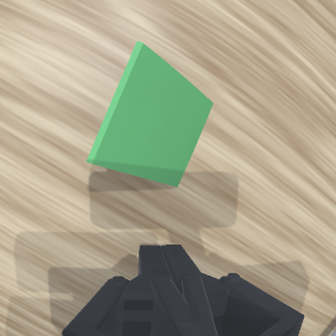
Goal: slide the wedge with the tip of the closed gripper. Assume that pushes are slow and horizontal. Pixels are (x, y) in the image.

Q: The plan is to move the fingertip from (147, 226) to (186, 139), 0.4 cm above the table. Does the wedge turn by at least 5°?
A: Yes
